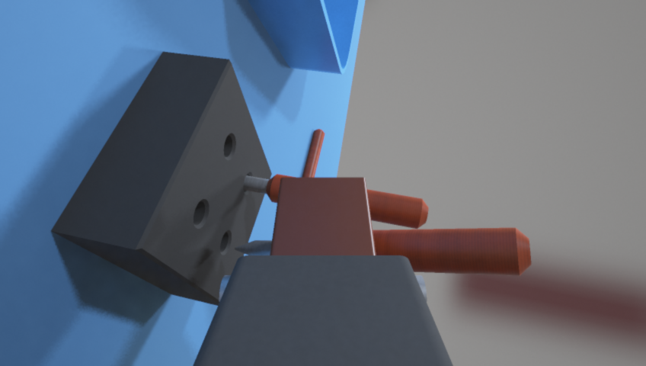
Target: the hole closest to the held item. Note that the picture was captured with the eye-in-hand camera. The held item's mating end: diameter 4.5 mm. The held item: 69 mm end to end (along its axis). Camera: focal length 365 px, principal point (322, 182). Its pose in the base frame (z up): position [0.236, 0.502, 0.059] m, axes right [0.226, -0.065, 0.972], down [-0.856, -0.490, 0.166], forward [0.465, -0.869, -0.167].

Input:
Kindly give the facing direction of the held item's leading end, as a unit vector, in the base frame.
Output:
[-0.05, -0.38, -0.92]
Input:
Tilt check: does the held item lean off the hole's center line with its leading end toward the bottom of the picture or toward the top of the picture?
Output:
down
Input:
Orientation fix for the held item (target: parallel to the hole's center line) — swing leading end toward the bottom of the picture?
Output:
no
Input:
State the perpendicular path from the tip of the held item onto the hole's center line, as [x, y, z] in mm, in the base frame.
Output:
[2.1, -3.6, 0.0]
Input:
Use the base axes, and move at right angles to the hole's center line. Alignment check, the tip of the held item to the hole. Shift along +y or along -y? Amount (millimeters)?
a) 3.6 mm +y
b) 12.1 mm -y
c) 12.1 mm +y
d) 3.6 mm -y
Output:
d
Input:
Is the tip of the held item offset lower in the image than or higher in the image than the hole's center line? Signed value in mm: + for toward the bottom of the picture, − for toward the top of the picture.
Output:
+1.1
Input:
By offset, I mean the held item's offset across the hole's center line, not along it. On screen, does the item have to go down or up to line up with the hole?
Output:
Up
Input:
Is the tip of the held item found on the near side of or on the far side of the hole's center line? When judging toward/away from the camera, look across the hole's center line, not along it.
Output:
near side
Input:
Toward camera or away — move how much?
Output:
4.0 mm away from the camera.
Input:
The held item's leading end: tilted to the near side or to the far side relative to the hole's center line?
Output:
far side
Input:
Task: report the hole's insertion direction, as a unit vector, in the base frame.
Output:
[0.00, 0.00, -1.00]
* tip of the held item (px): (235, 248)
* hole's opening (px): (226, 242)
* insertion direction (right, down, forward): [-0.97, -0.17, 0.17]
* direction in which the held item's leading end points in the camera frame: [-0.88, 0.08, 0.46]
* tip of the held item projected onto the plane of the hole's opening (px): (219, 245)
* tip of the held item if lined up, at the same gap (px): (241, 245)
